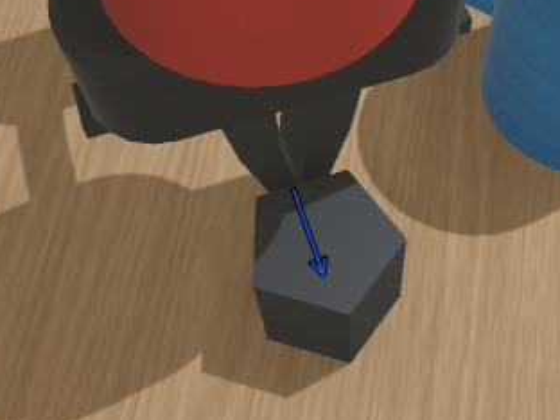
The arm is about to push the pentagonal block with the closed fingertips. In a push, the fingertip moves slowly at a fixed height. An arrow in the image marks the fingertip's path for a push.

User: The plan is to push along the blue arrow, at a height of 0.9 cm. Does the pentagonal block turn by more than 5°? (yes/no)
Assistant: no
